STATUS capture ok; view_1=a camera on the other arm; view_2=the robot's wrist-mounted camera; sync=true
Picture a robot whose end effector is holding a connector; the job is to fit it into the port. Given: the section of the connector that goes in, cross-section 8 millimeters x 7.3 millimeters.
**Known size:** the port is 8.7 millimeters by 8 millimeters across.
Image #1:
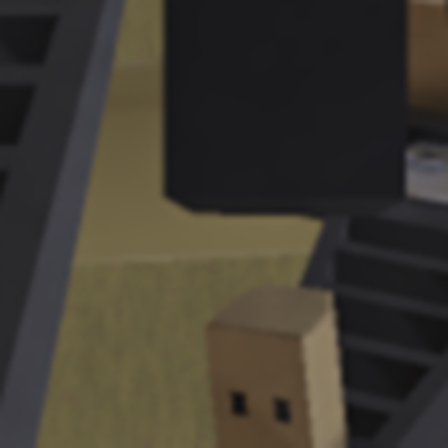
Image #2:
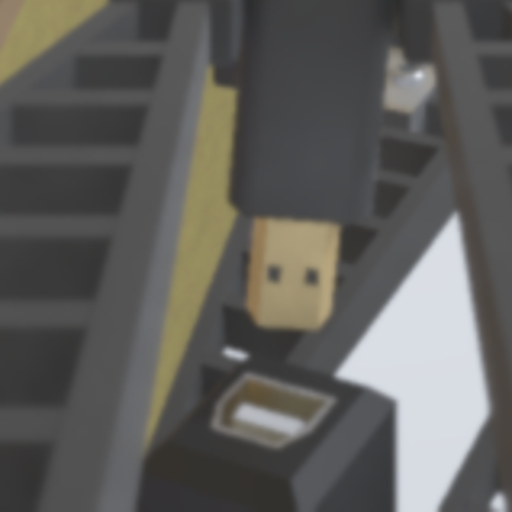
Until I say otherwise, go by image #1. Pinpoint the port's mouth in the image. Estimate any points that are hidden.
(281, 173)
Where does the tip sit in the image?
(275, 307)
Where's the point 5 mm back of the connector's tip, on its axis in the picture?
(282, 373)
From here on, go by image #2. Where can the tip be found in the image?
(288, 307)
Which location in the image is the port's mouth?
(267, 411)
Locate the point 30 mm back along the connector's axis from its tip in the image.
(317, 16)
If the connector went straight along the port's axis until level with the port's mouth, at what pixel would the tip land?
(288, 384)
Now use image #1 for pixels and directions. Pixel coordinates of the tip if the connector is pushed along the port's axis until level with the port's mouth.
(276, 198)
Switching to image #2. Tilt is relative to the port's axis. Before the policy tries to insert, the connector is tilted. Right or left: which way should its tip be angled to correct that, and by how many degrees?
Right, 5 degrees
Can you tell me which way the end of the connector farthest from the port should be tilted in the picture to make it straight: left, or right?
Left
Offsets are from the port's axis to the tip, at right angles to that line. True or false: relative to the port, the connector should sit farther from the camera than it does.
False
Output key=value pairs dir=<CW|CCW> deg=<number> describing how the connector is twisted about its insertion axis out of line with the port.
dir=CCW deg=27
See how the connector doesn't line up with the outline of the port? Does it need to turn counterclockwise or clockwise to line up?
clockwise
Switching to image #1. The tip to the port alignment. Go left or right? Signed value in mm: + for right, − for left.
0.3
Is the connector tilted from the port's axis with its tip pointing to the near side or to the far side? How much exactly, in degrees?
0°
